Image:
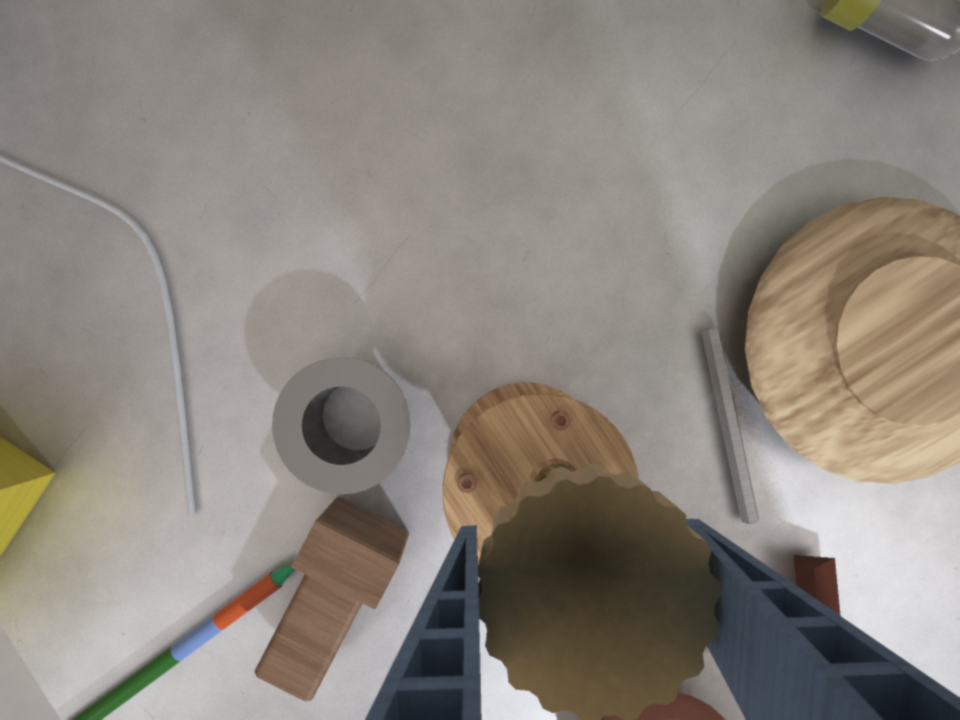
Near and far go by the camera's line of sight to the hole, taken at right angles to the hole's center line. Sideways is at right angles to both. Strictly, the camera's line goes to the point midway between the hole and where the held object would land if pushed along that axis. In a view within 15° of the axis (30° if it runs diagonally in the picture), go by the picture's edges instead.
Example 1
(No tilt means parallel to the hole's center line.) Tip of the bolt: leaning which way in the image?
Right
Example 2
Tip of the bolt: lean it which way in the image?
Left
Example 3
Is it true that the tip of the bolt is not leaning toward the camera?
Yes
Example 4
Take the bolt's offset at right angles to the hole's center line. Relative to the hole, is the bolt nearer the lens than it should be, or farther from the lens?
Nearer
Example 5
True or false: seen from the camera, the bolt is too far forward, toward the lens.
True
